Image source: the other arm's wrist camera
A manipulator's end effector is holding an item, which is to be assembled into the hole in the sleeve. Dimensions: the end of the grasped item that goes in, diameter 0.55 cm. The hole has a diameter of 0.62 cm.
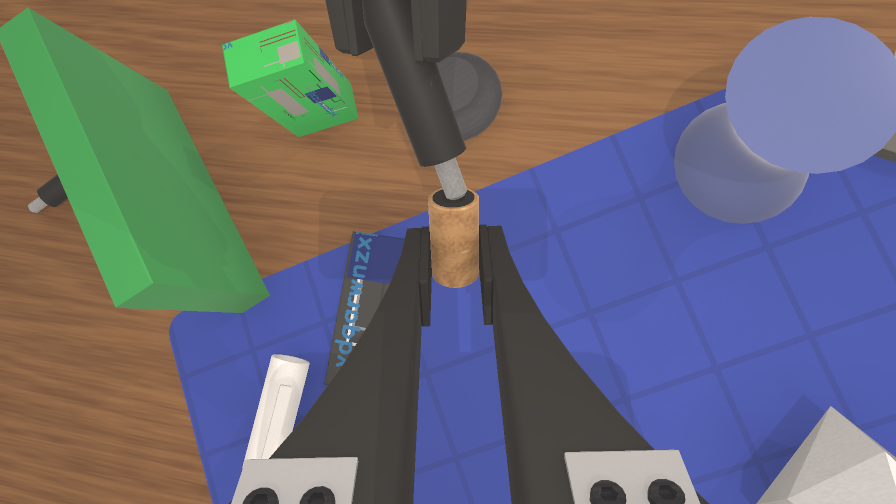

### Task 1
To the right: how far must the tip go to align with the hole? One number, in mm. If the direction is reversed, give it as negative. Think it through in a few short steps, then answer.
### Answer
Tip at (457, 196), hole at (453, 197)
Gap along the axis ≈ 0.8 mm
Pushed straight in, it lands at (457, 199)
Its miss has a component of 4.3 px to the right
Scale that way ≈ 4.0 px/mm
Offset = 4.3 / 4.0 = 1.1 mm
So: -1.1
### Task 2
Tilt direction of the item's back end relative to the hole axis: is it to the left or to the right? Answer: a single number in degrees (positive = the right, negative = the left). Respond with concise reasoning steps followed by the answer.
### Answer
Tip at (457, 196)
30 mm back along its center line: (414, 79)
If it were straight, that would be at (454, 75)
The difference has a component of 41.2 px to the left
At about 4.44 px/mm, that's 41.2 / 4.44 = 9.3 mm
Its back end leans asin(9.3 / 30) = 18° that way, so its tip points to the right
So: -18
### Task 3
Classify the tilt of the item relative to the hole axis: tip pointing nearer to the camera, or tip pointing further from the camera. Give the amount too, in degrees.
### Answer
Nearer, 8°
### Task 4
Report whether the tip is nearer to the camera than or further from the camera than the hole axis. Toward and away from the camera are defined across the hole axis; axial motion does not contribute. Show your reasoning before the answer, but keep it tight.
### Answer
Tip at (457, 196), hole at (453, 197)
Gap along the axis ≈ 0.8 mm
Pushed straight in, it lands at (457, 199)
Its miss has a component of 2.1 px nearer to the camera
Scale that way ≈ 1.88 px/mm
Offset = 2.1 / 1.88 = 1.1 mm
So: Nearer
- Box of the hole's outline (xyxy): [441, 191, 465, 203]
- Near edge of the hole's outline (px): (453, 203)
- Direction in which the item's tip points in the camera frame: [0.34, 0.86, 0.39]
